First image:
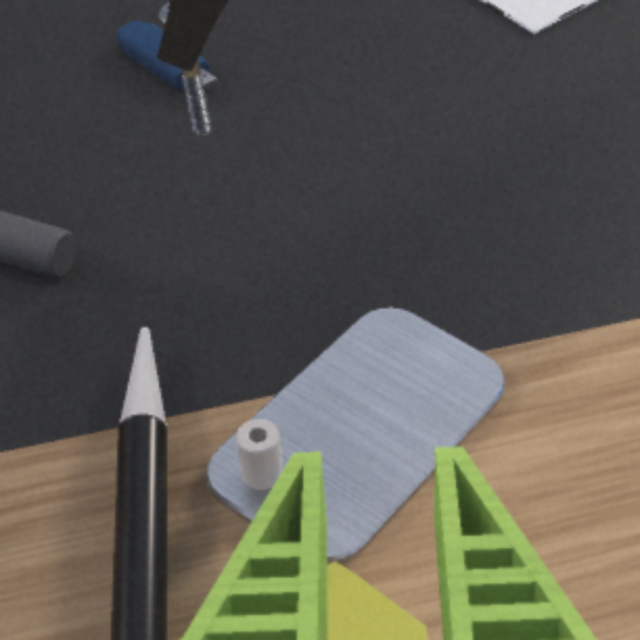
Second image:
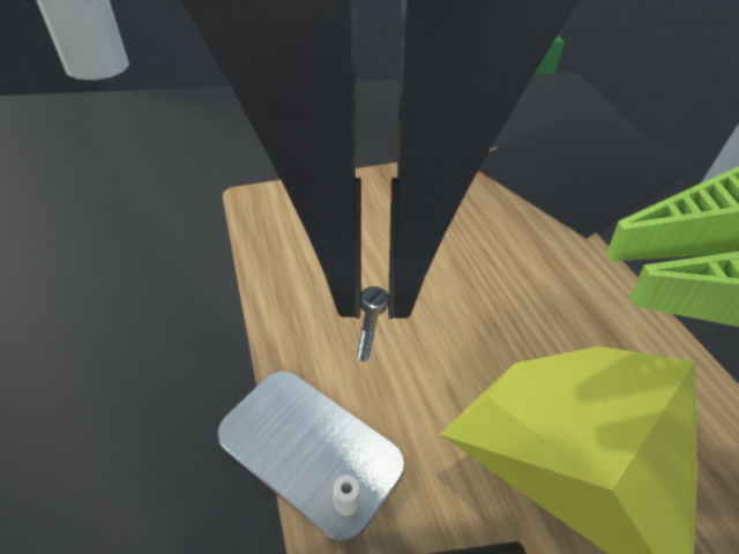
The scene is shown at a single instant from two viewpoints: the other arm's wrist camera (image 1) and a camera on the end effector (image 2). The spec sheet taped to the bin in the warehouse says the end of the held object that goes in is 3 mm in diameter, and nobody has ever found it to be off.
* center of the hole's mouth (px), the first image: [257, 434]
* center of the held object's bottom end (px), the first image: [202, 129]
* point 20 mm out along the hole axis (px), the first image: [250, 377]
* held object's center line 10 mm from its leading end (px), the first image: [192, 80]
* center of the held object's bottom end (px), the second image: [362, 356]
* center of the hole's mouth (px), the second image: [346, 487]
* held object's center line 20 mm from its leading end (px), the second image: [373, 303]
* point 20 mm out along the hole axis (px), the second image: [346, 465]
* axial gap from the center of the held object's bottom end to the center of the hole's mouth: 86.3 mm
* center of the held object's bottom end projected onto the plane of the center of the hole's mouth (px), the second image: [356, 493]
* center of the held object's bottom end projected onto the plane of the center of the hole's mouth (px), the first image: [246, 447]
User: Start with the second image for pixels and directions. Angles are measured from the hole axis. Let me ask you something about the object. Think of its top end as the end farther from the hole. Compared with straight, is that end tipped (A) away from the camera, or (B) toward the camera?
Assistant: B
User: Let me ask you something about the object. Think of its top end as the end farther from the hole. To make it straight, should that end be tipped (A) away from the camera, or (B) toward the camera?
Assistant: A
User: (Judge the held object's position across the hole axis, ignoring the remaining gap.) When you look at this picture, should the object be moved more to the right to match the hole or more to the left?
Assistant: left
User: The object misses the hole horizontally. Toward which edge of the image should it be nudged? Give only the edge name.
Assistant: left
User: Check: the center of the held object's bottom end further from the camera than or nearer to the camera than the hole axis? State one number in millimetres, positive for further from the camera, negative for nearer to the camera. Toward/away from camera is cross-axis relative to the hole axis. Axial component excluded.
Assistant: -2.1
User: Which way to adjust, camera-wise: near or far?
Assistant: Far.
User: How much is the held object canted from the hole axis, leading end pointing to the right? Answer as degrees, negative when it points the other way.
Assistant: -5
